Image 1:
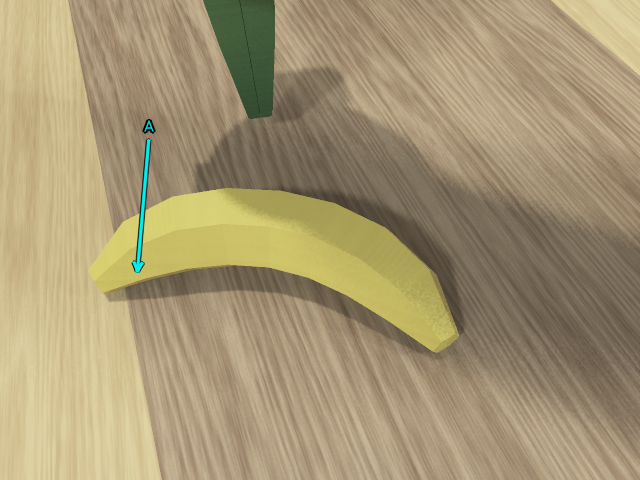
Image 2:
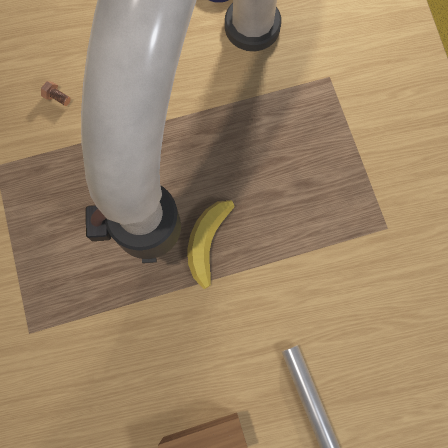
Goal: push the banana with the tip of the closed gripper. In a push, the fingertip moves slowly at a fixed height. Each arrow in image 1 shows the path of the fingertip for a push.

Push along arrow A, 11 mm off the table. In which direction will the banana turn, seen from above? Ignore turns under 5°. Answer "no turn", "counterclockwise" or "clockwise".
counterclockwise

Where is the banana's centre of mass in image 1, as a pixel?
(275, 247)
